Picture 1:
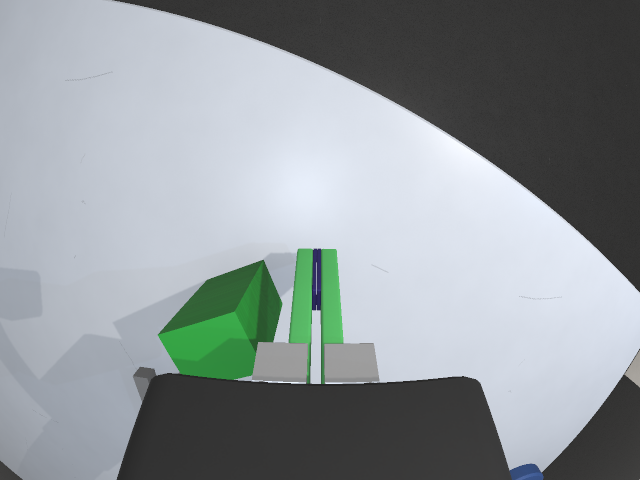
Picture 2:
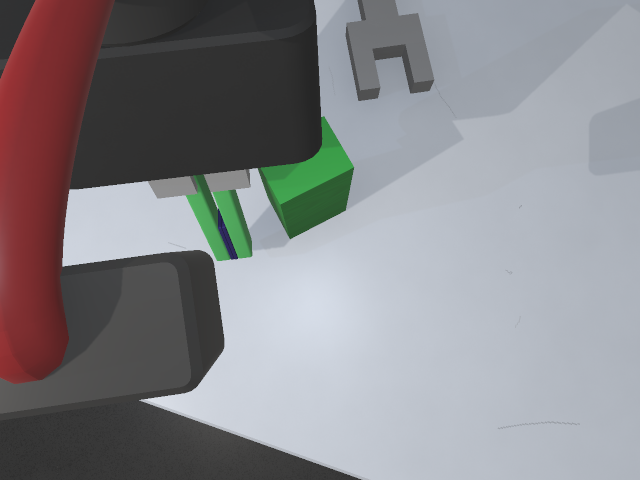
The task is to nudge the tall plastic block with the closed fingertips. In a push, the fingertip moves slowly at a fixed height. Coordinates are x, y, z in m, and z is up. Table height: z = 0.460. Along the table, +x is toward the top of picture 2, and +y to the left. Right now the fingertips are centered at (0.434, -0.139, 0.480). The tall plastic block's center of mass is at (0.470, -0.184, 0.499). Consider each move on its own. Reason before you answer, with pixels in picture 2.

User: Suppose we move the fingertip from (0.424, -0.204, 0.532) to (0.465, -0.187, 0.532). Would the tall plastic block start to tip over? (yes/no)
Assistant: Center of mass: (305, 185)
Path: (342, 247) to (307, 172)
The push is 0.072 m up, and the edge of the base is 0.017 m past the center of mass.
Tipping takes table friction over about 0.2, and most tables have more.
Answer: yes

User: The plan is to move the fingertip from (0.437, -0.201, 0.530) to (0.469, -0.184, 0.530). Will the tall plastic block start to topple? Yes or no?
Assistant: Center of mass: (305, 185)
Path: (334, 224) to (302, 167)
The push is 0.070 m up, and the edge of the base is 0.017 m past the center of mass.
Tipping takes table friction over about 0.2, and most tables have more.
Answer: Yes

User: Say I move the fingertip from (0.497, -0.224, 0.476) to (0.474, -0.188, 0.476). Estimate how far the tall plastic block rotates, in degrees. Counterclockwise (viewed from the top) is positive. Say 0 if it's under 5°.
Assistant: Center of mass: (305, 185)
Path: (366, 159) to (312, 192)
The line of the push goes through the center of mass.
That leaves almost no lever to turn it.
Answer: 0

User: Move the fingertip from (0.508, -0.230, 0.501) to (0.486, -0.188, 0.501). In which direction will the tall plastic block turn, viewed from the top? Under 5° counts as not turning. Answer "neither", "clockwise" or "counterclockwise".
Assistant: Center of mass: (305, 185)
Path: (378, 126) to (311, 159)
Looking along the push, its line passes 0.012 m right of the center of mass.
Pushing on the right turns it counterclockwise.
Answer: counterclockwise

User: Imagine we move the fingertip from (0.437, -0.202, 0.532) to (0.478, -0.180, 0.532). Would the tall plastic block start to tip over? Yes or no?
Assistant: Center of mass: (305, 185)
Path: (337, 224) to (296, 150)
The push is 0.072 m up, and the edge of the base is 0.017 m past the center of mass.
Tipping takes table friction over about 0.2, and most tables have more.
Answer: Yes

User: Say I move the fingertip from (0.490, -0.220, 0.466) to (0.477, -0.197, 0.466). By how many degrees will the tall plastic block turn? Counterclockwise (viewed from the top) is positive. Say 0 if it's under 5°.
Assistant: Center of mass: (305, 185)
Path: (358, 175) to (324, 192)
The line of the push goes through the center of mass.
That leaves almost no lever to turn it.
Answer: 0
